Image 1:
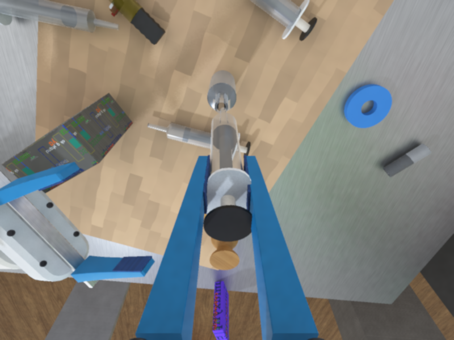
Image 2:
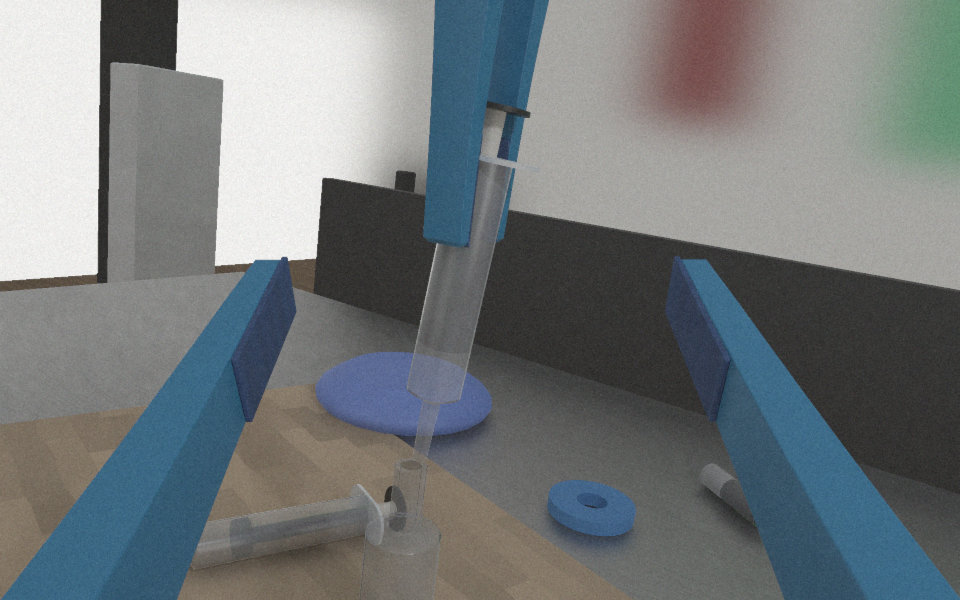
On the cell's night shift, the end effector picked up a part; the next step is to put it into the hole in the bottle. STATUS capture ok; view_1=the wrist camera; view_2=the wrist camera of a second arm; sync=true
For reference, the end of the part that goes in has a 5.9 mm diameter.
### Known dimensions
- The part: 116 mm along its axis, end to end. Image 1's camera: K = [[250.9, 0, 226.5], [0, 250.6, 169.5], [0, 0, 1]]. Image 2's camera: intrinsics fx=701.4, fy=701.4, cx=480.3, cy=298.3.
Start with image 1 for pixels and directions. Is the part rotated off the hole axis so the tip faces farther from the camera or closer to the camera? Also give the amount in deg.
5° closer
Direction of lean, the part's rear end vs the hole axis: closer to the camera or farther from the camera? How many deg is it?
5° farther
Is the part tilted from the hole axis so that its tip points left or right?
Left
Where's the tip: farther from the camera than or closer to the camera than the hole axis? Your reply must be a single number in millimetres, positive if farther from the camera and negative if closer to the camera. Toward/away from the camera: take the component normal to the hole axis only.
1.7
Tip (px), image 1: (223, 110)
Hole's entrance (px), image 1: (221, 106)
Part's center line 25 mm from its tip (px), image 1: (224, 124)
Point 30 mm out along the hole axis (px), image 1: (220, 120)
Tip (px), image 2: (419, 458)
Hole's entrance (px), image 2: (411, 465)
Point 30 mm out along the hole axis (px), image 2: (420, 379)
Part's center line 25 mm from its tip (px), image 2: (434, 388)
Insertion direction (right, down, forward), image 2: [-0.12, 0.97, 0.21]
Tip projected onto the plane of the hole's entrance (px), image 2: (418, 465)
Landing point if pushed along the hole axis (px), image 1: (223, 109)
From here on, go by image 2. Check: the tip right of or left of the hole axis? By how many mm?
2.4 mm right
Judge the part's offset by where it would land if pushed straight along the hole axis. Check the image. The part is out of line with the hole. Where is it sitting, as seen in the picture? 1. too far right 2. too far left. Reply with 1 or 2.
1
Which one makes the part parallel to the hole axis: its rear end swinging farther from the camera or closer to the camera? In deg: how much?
1° farther
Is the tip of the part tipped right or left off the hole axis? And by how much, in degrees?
5° left
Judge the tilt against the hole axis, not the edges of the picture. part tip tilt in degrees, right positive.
-5
